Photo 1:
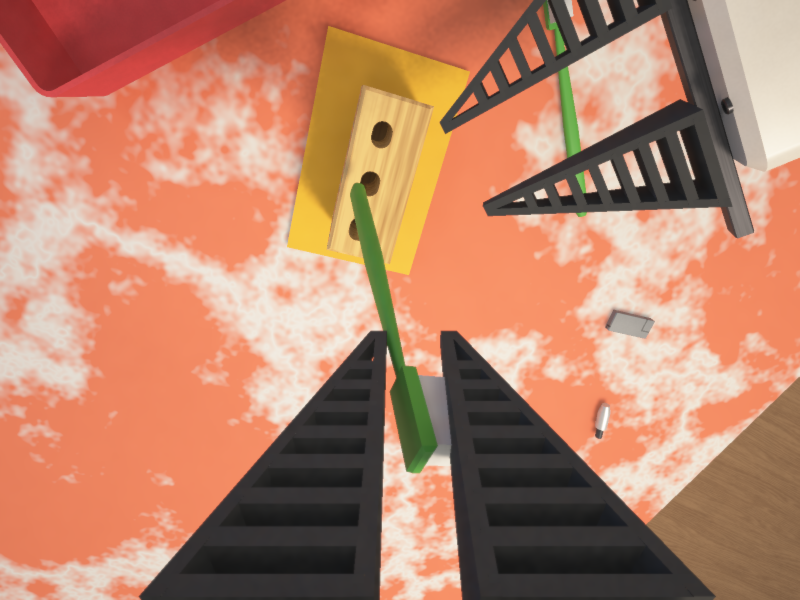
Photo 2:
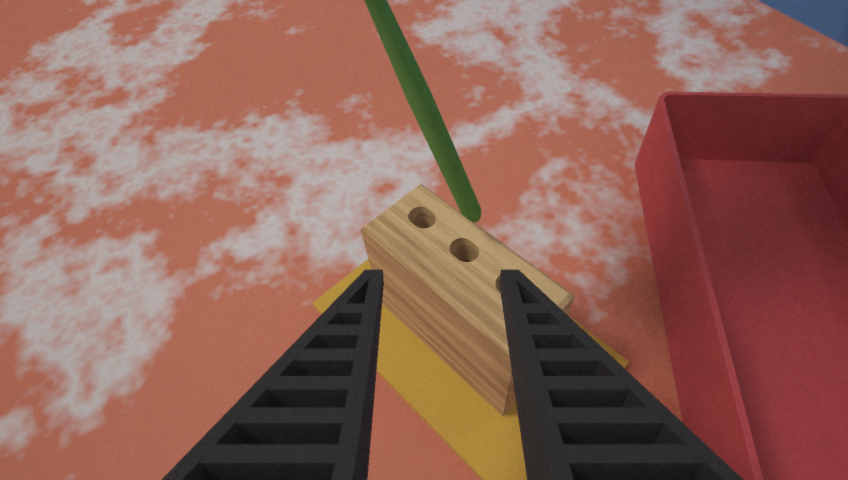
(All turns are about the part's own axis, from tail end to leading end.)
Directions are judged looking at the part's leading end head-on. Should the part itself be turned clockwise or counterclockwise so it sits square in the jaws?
Clockwise
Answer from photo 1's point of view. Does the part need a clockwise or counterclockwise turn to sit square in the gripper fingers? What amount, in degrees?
Counterclockwise, 19°
